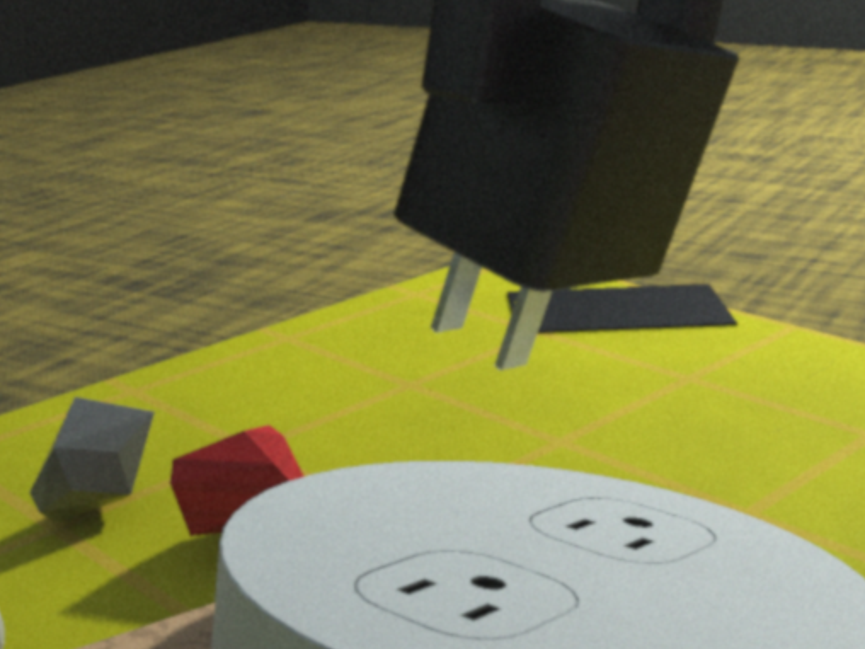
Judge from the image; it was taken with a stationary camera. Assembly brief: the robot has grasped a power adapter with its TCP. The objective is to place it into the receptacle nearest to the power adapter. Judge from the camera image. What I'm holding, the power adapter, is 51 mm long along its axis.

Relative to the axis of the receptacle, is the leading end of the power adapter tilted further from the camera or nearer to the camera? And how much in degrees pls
further, 9°
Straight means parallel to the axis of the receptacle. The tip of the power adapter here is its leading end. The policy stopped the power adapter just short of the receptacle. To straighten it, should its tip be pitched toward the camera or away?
Its tip should be pitched toward the camera.
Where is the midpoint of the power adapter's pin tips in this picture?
(496, 344)
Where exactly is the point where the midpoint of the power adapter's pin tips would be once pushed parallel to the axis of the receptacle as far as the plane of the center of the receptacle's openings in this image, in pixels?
(467, 599)
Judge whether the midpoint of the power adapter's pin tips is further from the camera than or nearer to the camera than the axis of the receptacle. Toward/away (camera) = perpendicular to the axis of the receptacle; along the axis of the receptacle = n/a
nearer
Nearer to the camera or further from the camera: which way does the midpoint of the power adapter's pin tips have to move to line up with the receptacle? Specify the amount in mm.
further, 3.6 mm
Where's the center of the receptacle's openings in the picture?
(467, 591)
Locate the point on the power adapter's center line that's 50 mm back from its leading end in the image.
(604, 24)
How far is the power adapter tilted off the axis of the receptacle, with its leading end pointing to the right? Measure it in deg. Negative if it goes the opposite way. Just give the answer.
-11
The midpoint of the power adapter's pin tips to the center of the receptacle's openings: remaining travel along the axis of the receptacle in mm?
41.4 mm
